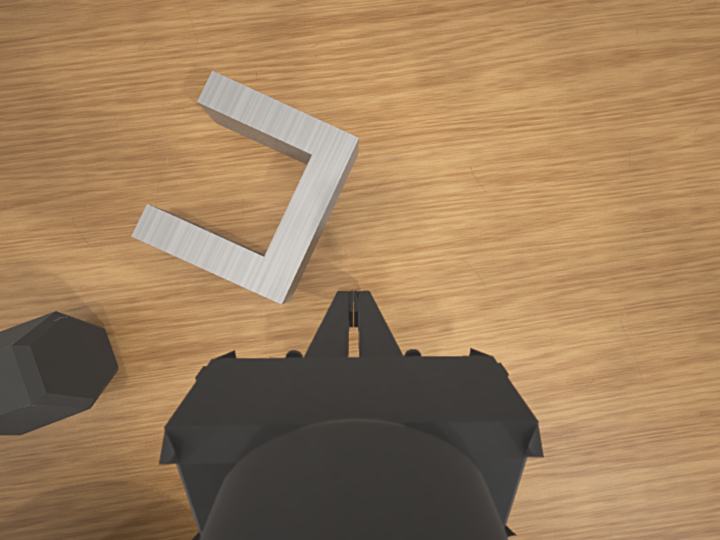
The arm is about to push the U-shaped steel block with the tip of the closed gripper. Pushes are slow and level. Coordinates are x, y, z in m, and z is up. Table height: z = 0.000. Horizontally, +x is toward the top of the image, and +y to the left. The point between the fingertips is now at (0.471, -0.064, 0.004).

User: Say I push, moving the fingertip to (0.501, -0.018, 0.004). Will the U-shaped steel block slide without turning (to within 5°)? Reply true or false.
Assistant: false
